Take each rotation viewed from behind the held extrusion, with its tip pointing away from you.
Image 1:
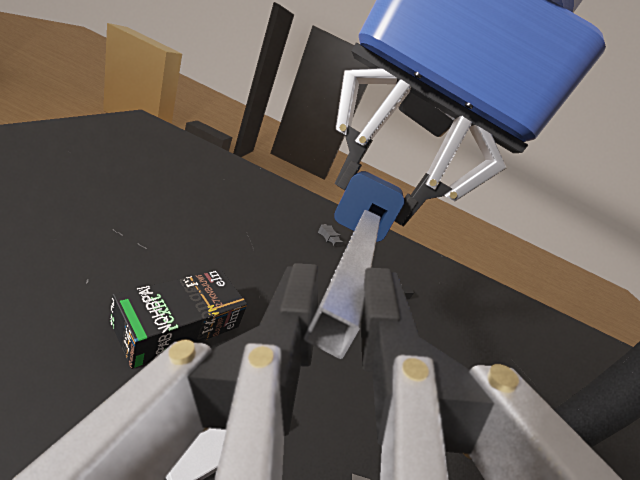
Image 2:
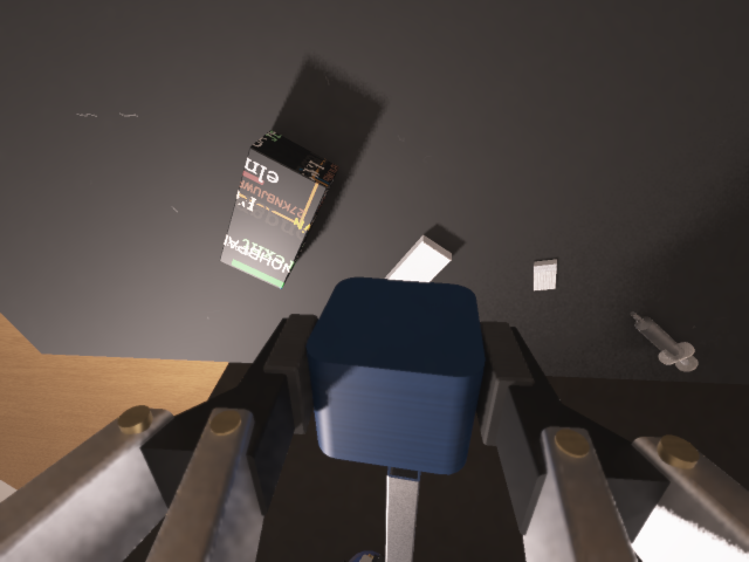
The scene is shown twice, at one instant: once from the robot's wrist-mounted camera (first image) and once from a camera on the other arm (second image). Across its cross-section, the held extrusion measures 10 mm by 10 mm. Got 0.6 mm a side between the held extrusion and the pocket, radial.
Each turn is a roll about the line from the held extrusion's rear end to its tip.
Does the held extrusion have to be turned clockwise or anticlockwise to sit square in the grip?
Anticlockwise
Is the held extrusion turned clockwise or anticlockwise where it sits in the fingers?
Clockwise
